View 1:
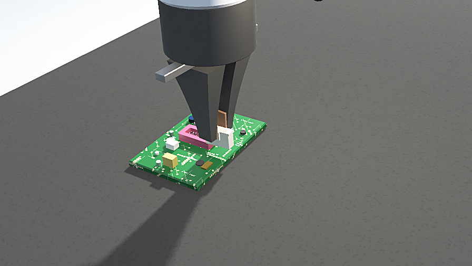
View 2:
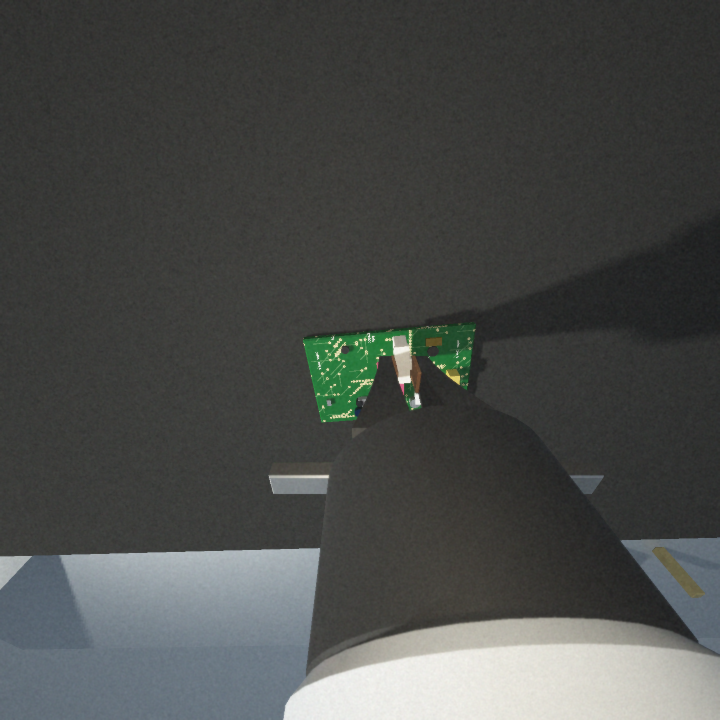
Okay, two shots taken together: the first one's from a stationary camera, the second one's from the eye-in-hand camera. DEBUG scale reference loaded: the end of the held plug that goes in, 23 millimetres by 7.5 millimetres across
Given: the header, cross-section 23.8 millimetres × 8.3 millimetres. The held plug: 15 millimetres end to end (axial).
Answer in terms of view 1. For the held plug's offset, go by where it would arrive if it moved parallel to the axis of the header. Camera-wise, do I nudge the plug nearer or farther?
farther
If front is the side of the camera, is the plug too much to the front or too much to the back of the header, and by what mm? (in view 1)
Too much to the front, 20 mm.
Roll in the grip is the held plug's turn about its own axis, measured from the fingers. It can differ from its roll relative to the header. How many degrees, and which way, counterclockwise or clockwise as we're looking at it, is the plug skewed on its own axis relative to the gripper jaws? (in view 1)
7.4 degrees counterclockwise
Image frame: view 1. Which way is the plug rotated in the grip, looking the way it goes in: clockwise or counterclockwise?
counterclockwise
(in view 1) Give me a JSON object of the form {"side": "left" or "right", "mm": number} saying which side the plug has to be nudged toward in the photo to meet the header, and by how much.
{"side": "left", "mm": 17}
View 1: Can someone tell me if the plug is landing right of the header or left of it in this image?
It's landing right of it.
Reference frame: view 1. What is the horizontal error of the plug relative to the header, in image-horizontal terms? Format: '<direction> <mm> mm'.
right 17 mm
